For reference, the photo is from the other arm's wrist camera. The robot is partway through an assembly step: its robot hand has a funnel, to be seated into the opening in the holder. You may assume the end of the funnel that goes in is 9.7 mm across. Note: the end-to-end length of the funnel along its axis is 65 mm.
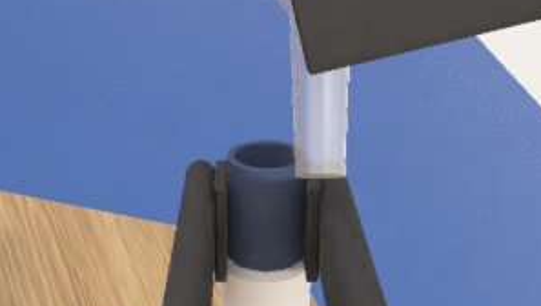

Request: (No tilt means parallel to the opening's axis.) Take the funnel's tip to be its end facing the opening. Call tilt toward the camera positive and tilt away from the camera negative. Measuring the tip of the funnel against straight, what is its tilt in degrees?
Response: +30°
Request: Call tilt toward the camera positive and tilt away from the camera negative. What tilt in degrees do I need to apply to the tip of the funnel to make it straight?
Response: -30°
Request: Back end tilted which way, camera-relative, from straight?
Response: Away from the camera.
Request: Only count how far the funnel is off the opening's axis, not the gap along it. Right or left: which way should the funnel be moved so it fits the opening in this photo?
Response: left
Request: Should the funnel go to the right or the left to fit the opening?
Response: It should go to the left.
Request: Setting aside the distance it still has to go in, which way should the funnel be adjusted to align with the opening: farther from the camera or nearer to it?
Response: Farther
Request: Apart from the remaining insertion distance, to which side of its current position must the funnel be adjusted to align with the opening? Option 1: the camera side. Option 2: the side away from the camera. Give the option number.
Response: 2
